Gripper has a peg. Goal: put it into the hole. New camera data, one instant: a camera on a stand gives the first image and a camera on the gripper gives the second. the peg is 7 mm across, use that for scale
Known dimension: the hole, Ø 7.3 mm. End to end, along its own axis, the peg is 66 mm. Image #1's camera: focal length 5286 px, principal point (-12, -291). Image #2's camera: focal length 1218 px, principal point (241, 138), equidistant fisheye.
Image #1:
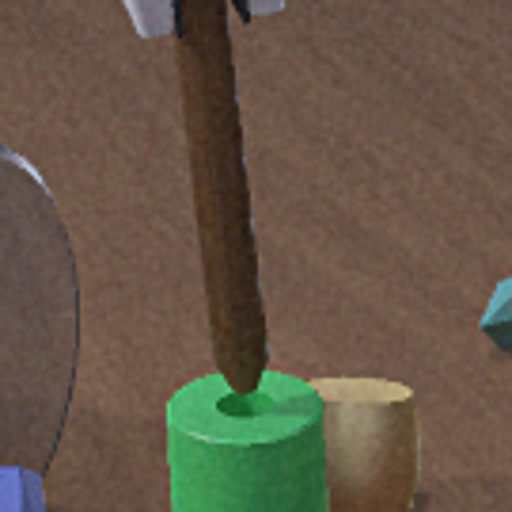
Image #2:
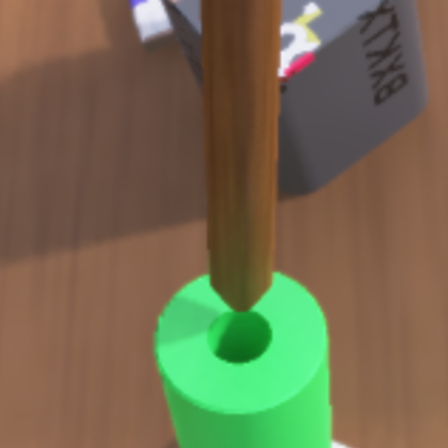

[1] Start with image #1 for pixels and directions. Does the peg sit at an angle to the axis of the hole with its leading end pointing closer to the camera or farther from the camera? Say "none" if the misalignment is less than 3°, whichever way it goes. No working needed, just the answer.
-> farther

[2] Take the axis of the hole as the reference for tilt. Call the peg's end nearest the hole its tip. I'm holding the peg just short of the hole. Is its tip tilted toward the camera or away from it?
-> Away from the camera.

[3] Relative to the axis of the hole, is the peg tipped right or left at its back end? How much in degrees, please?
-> 4° left

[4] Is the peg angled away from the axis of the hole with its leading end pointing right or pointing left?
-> right

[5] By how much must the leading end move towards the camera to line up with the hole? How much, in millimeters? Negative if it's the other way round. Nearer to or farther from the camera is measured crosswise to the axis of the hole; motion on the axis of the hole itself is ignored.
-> -2

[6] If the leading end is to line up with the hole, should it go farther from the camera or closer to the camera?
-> farther
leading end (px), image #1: (244, 387)
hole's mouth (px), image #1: (245, 404)
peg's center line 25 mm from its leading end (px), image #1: (222, 209)
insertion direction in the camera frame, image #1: [0.06, 0.94, 0.33]
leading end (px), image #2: (241, 300)
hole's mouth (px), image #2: (239, 336)
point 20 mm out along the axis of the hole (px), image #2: (223, 228)
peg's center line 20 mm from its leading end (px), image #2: (241, 178)
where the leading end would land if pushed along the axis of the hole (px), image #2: (243, 317)
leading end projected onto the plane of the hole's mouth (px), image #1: (246, 413)
